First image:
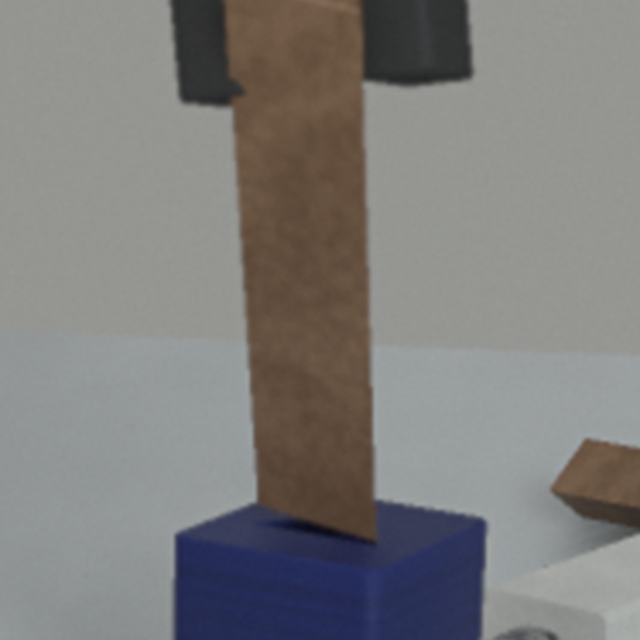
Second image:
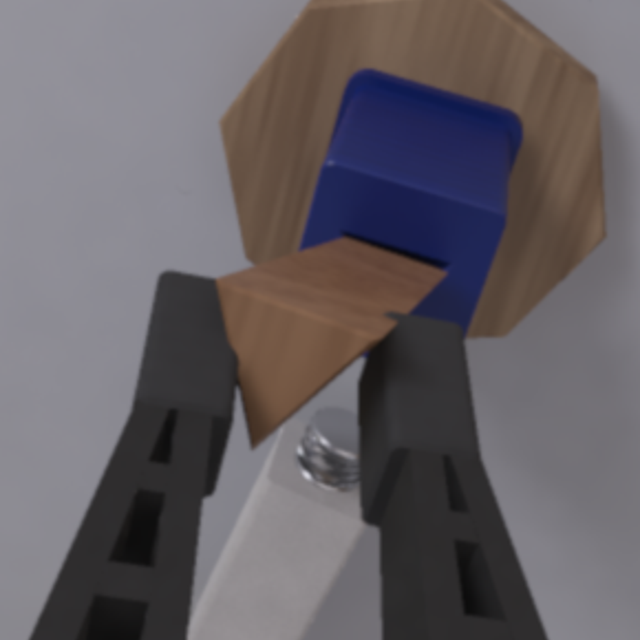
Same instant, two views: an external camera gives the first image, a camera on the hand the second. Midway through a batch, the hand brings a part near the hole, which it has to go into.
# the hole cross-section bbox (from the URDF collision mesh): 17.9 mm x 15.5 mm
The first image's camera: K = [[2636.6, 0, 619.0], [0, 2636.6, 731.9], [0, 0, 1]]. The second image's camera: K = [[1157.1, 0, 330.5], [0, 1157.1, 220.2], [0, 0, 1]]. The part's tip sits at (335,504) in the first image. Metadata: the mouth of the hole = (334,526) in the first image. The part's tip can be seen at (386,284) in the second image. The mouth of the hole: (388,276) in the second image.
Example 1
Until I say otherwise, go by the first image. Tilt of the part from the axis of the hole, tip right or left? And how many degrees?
right, 3°
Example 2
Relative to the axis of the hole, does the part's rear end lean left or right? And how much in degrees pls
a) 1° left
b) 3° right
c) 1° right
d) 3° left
d
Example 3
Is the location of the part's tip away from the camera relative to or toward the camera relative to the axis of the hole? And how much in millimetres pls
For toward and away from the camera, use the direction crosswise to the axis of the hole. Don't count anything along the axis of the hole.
0 mm
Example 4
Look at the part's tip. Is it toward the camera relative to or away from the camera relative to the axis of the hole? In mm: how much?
0 mm
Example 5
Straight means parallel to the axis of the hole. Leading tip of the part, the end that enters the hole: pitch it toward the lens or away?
Toward the lens
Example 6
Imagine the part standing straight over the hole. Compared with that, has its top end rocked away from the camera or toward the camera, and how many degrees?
Toward the camera, 22 degrees.
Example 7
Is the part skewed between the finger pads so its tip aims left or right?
left
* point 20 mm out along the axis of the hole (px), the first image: (339,375)
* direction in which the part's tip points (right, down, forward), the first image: [-0.04, 0.75, 0.66]
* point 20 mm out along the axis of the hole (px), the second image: (372,339)
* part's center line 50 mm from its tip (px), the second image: (327,325)
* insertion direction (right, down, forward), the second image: [0.16, -0.42, 0.89]
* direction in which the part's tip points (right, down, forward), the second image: [0.19, -0.04, 0.98]
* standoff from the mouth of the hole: 3 mm
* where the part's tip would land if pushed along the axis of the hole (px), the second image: (388,276)
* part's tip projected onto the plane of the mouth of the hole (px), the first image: (334,525)
